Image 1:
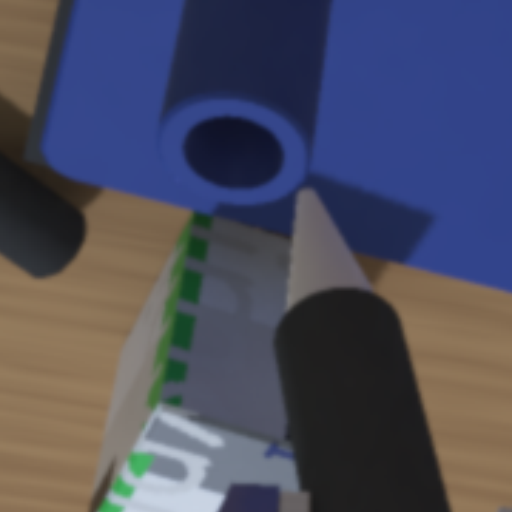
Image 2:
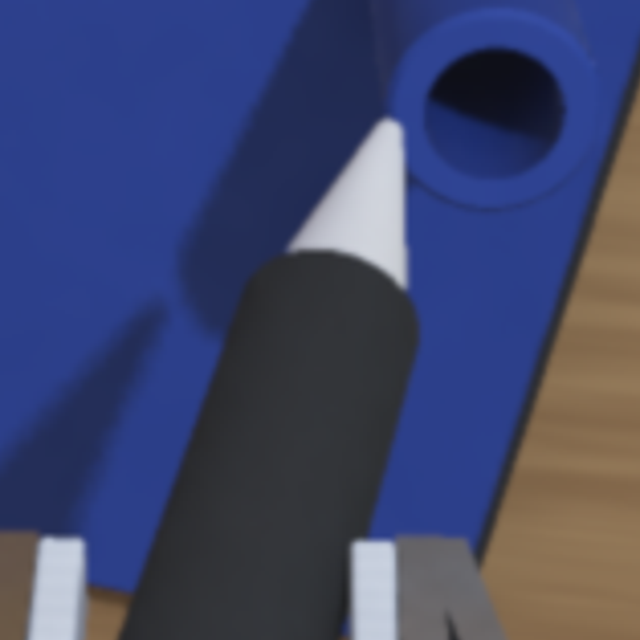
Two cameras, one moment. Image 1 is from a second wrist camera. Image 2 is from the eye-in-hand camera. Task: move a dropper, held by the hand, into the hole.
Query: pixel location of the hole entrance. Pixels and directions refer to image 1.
[233, 153]
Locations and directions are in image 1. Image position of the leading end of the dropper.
[306, 196]
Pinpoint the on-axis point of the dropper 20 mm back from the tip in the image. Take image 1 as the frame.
[344, 364]
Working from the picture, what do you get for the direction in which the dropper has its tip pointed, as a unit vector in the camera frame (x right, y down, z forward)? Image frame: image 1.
[-0.19, -0.64, 0.74]
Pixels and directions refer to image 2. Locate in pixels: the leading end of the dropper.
[388, 132]
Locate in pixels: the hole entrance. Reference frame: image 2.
[494, 114]
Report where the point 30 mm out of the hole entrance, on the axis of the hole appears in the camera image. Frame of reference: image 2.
[549, 365]
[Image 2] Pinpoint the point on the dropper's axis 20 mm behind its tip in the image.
[318, 359]
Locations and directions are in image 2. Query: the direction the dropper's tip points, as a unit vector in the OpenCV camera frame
[0.19, -0.61, 0.77]
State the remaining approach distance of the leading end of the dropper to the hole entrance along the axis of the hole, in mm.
3.5 mm
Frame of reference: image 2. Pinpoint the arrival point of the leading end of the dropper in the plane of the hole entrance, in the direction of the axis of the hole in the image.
[385, 107]
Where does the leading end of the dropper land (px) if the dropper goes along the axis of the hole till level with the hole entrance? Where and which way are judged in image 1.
[310, 164]
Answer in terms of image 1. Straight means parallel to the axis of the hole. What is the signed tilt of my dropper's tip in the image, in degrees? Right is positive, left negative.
-11°
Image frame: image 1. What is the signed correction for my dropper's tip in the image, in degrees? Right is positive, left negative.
11°
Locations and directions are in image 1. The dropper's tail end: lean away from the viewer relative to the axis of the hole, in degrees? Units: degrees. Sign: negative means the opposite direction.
-12
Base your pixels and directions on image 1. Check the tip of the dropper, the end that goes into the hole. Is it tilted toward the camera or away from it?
Away from it
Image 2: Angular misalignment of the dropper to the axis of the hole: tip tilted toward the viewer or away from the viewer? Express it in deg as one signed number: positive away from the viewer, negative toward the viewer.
-9
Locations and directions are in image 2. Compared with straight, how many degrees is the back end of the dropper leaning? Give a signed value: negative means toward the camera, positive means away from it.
+9°
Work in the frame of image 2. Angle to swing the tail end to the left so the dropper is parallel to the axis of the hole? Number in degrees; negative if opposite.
-14
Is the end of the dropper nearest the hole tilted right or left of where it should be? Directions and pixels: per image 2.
right
